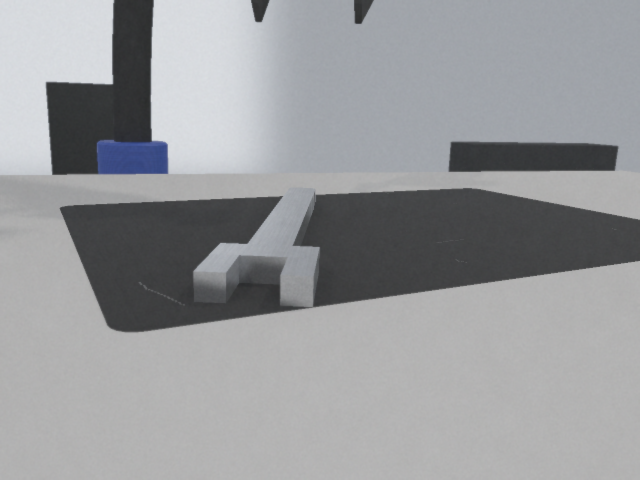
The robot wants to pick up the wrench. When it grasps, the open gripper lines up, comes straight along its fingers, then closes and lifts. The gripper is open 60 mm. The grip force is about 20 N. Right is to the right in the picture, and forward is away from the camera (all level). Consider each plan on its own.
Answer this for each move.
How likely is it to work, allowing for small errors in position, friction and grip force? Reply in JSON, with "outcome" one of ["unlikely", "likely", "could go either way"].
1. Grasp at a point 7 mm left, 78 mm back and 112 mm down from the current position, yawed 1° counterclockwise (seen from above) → {"outcome": "could go either way"}
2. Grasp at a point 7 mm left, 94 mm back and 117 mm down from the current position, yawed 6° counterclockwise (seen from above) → {"outcome": "likely"}
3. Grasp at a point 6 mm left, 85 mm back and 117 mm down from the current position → {"outcome": "likely"}
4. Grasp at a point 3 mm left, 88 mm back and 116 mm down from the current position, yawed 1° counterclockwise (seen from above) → {"outcome": "likely"}
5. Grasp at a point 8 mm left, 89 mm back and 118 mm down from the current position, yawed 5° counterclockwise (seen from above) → {"outcome": "likely"}
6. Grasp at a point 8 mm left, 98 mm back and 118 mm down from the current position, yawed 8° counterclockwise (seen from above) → {"outcome": "likely"}
